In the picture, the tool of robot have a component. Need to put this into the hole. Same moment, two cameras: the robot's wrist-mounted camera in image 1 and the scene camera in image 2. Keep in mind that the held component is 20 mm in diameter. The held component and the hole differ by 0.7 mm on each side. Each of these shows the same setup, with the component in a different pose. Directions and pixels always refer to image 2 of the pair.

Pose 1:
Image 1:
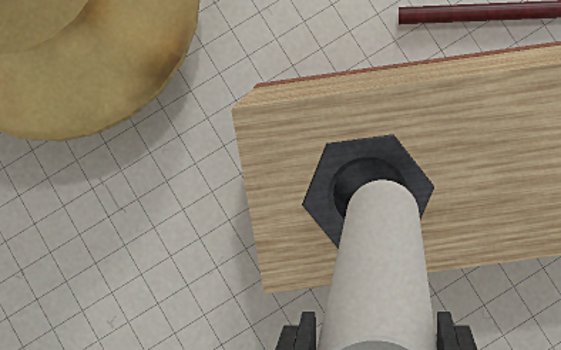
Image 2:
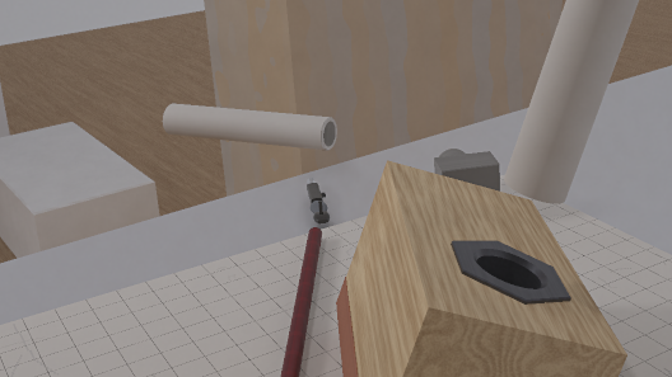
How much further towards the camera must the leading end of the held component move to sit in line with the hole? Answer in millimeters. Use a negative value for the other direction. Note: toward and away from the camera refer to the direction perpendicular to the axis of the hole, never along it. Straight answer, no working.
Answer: 3.9
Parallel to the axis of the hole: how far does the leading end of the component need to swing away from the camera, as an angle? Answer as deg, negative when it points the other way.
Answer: -1
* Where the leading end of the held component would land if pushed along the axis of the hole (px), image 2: [506, 261]

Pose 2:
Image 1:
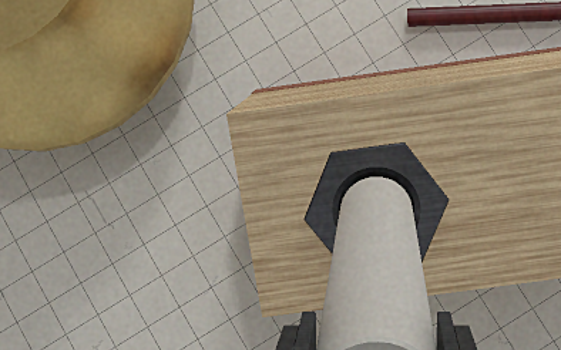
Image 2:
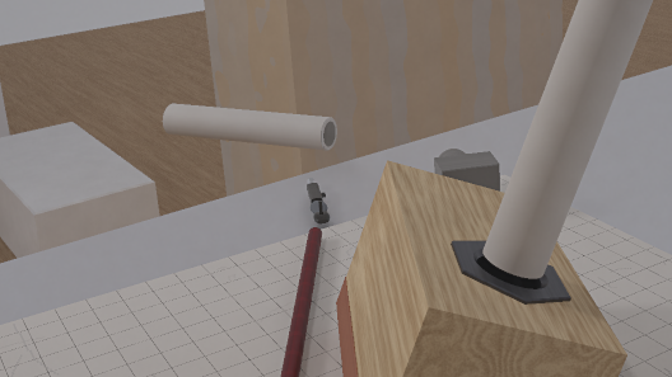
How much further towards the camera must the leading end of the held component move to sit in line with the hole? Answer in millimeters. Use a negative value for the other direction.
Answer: 0.0
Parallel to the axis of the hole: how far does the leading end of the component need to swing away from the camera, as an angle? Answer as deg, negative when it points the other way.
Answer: 0
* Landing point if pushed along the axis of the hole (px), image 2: [510, 268]

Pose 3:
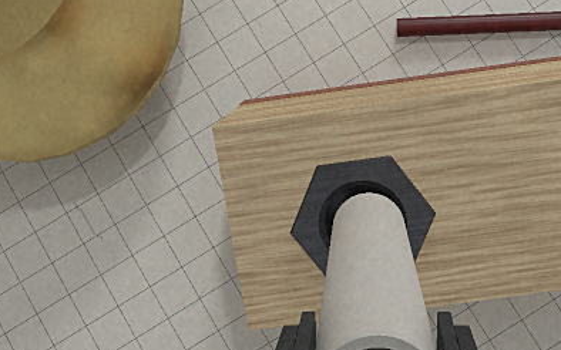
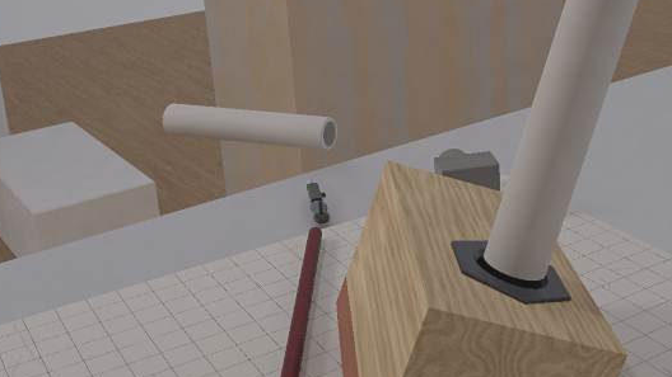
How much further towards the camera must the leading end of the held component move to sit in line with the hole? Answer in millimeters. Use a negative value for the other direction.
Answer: 1.9
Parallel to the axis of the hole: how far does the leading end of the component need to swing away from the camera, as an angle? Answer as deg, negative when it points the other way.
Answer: 0
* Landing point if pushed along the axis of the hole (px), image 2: [513, 267]
